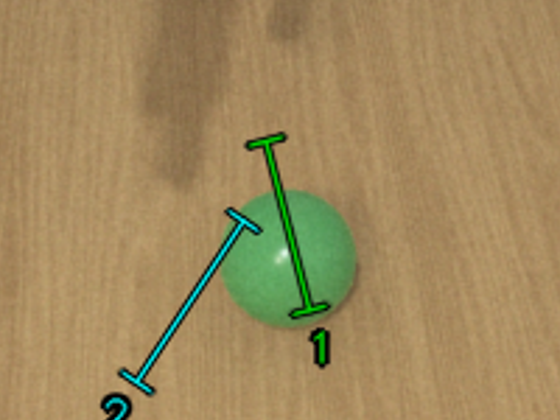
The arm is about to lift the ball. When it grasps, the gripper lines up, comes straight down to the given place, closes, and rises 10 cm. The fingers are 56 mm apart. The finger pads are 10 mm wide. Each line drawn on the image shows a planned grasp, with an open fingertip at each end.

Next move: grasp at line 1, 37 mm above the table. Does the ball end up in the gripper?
No
